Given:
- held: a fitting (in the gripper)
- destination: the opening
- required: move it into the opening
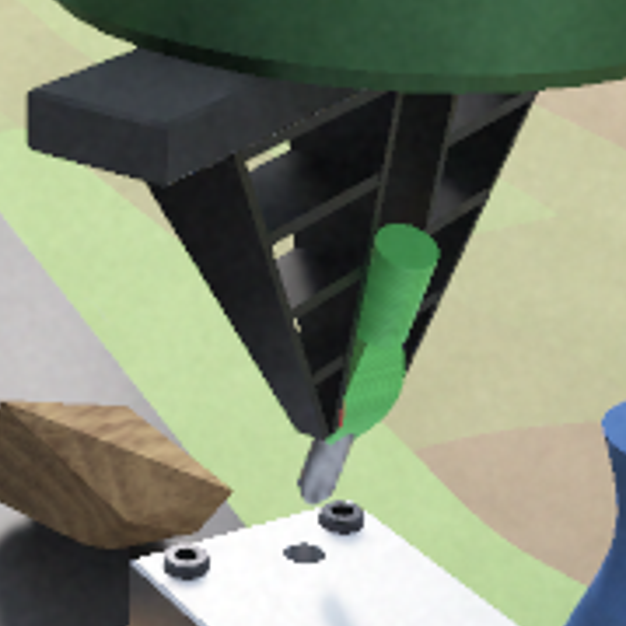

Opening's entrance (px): x=304, y=553
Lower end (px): x=311, y=497
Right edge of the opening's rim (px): x=324, y=554
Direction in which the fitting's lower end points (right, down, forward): [-0.24, 0.56, 0.79]
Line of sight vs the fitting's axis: 44°
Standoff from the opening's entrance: 6.5 mm
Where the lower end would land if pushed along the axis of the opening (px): x=308, y=539
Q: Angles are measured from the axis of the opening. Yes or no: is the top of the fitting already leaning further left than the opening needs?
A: no
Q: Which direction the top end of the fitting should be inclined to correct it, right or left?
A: It should be inclined to the left.
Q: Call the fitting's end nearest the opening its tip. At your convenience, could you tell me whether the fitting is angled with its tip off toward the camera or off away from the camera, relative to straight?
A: Away
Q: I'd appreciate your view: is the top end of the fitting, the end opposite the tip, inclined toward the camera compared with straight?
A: Yes
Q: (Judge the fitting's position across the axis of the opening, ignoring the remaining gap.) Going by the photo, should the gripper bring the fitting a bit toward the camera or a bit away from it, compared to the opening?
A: A bit toward the camera, 3.9 mm.
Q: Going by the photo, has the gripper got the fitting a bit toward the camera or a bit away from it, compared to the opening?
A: A bit away from the camera, 3.9 mm.
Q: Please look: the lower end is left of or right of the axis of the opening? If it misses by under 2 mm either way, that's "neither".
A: neither
